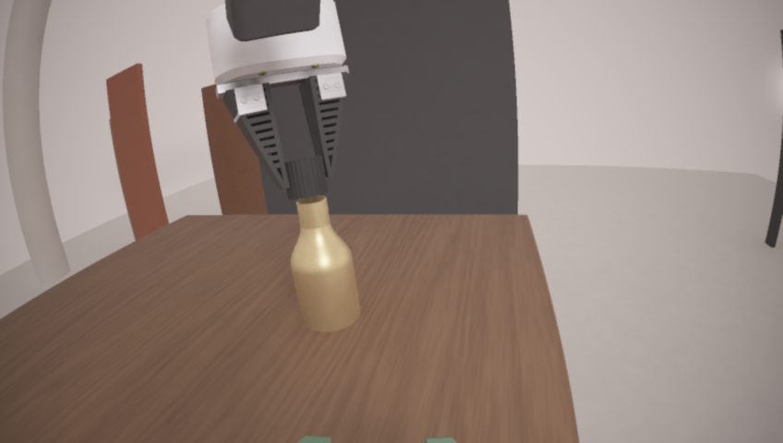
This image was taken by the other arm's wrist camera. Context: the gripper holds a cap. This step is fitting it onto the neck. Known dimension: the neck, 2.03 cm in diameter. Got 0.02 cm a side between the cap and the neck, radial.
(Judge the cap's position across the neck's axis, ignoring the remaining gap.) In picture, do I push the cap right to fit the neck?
Yes
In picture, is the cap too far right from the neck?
No
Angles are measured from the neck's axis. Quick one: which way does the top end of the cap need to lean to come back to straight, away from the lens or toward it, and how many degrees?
Toward the lens, 6.1°
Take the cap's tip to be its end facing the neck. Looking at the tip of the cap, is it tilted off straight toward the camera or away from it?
Toward
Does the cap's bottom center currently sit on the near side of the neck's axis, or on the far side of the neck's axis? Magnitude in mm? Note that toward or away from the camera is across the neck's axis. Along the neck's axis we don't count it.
Hard to tell from this view: somewhere between 10.0 mm to the near side and 2.0 mm to the far side. A closer look or another angle would help.
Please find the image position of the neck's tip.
(311, 199)
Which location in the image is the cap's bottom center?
(308, 195)
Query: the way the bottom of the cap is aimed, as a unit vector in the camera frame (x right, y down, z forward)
[0.15, 0.96, 0.23]
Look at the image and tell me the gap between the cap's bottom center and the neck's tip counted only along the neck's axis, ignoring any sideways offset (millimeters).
4.1
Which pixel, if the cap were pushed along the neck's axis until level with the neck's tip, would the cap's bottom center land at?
(309, 201)
